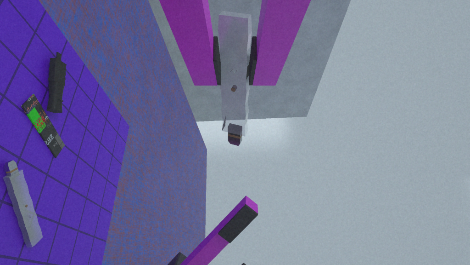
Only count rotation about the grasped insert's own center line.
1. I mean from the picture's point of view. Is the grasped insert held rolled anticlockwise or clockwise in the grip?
Clockwise
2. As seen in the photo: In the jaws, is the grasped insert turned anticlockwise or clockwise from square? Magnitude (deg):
Clockwise, 20°
